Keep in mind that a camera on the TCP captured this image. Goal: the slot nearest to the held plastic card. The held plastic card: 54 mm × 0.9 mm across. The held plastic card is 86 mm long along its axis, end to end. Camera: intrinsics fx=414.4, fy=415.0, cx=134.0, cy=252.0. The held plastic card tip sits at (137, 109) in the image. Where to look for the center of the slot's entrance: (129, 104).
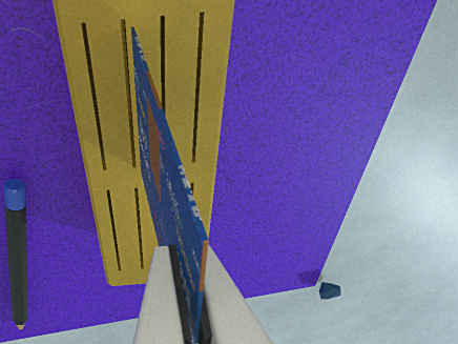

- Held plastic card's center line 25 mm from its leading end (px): (149, 153)
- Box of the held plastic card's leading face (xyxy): [131, 31, 142, 169]
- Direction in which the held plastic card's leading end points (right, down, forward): [-0.14, -0.75, 0.64]
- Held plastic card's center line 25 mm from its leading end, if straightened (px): (143, 153)
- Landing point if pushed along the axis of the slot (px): (137, 107)

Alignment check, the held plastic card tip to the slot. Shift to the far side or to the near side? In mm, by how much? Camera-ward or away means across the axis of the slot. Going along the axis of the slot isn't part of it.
1.5 mm to the near side

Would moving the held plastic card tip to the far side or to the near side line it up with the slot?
Near side

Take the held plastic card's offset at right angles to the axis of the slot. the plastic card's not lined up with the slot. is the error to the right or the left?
to the right

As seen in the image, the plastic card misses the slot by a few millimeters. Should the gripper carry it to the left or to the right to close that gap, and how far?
To the left, 2.7 mm

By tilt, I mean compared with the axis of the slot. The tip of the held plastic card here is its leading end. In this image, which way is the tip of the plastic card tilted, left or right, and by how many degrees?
Left, 5 degrees

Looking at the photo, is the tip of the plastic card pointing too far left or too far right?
It's pointing too far left.
